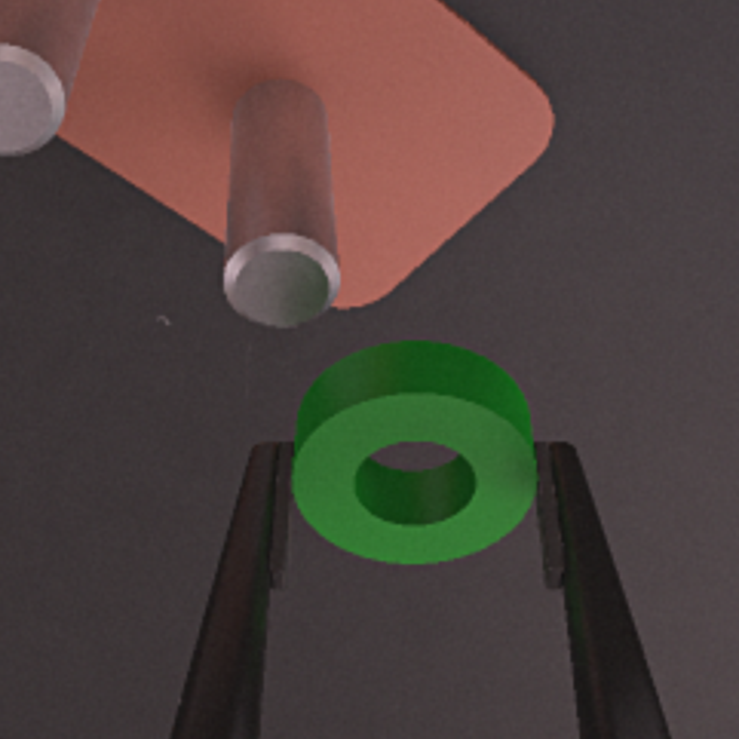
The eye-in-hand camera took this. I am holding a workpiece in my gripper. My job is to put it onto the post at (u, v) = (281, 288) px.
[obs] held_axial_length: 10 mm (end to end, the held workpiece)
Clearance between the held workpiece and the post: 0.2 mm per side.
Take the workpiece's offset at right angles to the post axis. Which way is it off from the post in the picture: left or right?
Right

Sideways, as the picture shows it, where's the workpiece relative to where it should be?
Too far right

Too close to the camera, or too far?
Too far.

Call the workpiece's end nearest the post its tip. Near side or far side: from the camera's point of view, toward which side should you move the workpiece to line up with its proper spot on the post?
Near side

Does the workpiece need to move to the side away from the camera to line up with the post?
No

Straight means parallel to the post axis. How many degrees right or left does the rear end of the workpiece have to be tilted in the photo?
4° right.
